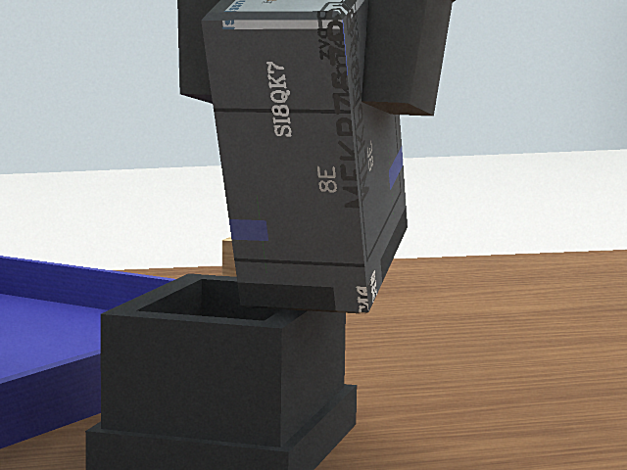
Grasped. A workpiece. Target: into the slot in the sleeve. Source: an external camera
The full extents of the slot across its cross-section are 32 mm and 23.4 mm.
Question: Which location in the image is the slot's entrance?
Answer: (230, 298)
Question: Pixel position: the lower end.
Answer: (328, 269)
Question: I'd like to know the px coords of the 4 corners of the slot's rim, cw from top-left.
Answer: (135, 310), (201, 278), (317, 287), (264, 320)
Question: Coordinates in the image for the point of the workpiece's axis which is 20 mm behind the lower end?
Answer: (317, 167)
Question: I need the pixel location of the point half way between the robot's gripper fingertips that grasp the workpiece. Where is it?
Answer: (309, 105)
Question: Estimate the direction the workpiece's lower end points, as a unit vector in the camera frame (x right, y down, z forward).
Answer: [0.09, 0.89, 0.45]
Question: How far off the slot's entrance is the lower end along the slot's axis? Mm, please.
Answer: 6 mm
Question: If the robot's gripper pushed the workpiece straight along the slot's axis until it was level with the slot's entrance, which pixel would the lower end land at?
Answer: (327, 302)
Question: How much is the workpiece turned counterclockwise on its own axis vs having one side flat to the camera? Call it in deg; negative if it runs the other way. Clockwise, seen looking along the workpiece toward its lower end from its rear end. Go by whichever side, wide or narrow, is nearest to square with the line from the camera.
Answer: -18
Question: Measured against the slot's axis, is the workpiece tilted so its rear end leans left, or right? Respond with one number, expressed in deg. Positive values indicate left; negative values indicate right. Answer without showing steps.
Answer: 7
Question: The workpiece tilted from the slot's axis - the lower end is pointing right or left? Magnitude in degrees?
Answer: 7 deg right
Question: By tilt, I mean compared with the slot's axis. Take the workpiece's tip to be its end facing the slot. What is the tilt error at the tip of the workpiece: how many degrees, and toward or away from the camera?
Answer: 18° away from the camera
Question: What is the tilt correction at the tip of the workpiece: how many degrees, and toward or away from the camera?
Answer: 18° toward the camera
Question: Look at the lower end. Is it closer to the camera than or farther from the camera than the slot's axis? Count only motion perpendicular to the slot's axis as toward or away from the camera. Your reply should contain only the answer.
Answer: closer
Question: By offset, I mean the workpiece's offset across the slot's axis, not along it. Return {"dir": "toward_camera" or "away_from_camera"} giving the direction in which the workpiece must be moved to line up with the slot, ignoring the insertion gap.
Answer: {"dir": "away_from_camera"}
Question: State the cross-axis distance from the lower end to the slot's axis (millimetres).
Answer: 18
